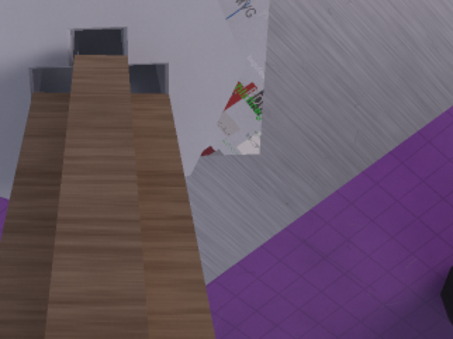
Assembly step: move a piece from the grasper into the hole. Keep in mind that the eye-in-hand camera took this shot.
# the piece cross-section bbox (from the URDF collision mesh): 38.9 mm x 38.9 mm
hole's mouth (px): [99, 90]
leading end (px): [100, 115]
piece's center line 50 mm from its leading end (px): [98, 238]
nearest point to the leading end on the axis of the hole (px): [99, 106]
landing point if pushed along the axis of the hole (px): [100, 100]
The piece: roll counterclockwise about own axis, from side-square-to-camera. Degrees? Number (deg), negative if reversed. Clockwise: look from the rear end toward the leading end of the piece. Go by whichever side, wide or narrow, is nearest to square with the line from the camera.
0
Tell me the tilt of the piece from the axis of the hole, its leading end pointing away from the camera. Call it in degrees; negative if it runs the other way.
0
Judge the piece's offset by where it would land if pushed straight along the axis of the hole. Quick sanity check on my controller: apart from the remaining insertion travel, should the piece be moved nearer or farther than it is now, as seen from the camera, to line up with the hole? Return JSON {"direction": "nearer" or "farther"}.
{"direction": "nearer"}
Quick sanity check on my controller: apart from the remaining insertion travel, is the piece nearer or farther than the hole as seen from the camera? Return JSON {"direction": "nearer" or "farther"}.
{"direction": "farther"}
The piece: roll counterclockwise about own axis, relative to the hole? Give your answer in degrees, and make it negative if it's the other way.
-2
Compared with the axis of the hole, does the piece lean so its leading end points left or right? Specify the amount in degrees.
right, 1 degree
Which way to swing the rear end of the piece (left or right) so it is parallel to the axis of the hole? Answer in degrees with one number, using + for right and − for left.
1
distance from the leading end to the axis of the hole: 3 mm
